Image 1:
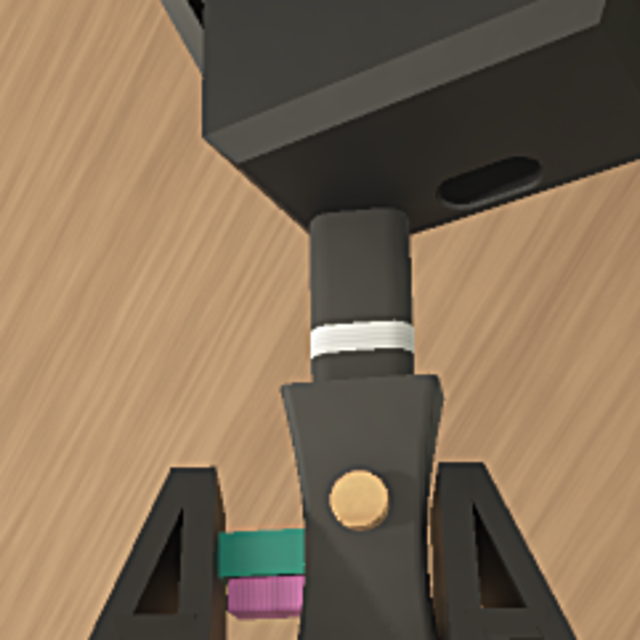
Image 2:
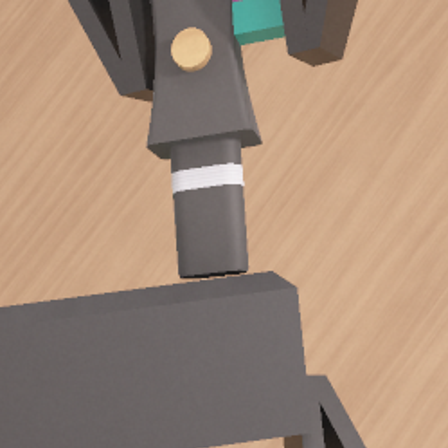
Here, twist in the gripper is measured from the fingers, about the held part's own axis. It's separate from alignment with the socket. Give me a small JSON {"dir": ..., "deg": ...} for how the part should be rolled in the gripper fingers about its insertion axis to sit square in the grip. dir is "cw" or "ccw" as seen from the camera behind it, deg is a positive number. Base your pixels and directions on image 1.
{"dir": "cw", "deg": 9}

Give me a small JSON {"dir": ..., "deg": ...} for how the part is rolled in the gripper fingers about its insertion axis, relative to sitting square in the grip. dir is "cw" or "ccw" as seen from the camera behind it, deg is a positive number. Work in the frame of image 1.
{"dir": "ccw", "deg": 9}

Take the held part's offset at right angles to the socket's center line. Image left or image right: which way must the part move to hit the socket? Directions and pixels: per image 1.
Image right

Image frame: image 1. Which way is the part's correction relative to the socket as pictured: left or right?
Right

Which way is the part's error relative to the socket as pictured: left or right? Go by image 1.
Left

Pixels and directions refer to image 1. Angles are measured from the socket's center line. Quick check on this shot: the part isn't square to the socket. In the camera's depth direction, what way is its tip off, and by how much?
Toward the camera, 8°

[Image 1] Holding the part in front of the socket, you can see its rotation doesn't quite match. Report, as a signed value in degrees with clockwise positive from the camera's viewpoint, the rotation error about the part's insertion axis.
+21 degrees

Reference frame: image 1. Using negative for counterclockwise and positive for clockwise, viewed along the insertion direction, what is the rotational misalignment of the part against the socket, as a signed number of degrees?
+21°

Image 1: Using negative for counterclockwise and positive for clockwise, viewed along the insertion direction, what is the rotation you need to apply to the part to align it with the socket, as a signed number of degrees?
-21°

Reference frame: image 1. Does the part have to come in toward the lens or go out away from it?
in

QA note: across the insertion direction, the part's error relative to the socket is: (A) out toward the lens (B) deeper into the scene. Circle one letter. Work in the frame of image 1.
B

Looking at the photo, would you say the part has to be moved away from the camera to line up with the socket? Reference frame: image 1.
No
